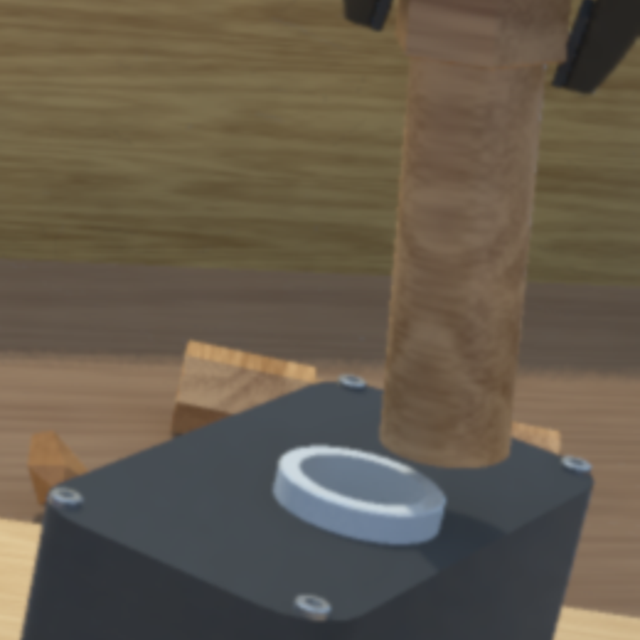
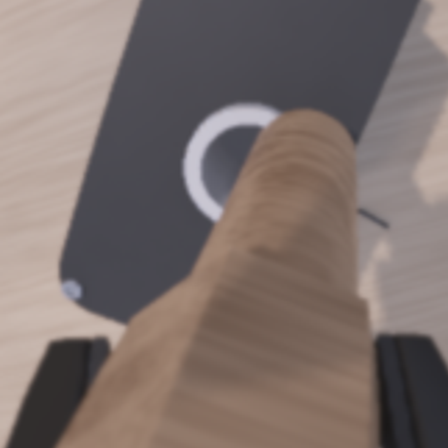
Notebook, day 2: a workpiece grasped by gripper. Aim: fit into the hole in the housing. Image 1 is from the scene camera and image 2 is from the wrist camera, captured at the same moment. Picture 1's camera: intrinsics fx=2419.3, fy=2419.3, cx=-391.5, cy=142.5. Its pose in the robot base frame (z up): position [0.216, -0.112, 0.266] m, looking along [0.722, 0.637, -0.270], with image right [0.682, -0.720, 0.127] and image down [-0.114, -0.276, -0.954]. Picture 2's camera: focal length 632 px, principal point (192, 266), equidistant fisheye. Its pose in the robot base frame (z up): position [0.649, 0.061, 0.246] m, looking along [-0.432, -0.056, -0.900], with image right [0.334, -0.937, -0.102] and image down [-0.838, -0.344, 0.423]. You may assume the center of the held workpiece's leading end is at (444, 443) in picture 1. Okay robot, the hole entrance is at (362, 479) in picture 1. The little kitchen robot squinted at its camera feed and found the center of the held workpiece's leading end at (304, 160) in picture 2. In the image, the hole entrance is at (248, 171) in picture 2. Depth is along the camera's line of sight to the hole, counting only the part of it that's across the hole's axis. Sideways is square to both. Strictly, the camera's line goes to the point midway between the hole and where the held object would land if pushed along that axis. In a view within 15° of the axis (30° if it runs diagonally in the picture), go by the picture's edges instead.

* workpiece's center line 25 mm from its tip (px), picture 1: (455, 310)
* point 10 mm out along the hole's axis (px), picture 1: (374, 427)
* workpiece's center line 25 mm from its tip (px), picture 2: (295, 204)
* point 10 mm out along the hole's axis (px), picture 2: (247, 184)
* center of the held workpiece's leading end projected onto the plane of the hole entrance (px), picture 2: (302, 149)
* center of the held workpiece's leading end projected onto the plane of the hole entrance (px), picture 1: (433, 487)
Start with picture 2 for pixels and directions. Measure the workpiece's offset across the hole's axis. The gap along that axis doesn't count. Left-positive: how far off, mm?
-12.4 mm
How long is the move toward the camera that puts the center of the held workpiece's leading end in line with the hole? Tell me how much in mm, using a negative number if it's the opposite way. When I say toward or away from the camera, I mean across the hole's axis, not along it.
-4.0
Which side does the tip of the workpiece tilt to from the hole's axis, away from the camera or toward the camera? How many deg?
2 degrees toward
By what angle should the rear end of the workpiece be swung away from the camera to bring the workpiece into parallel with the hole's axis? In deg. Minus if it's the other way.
-2
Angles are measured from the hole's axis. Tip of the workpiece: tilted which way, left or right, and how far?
8° to the right
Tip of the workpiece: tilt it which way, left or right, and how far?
8° to the left
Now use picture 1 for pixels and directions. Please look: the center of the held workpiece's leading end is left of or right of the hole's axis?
right
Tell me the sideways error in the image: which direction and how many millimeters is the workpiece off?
Right, 12.0 mm
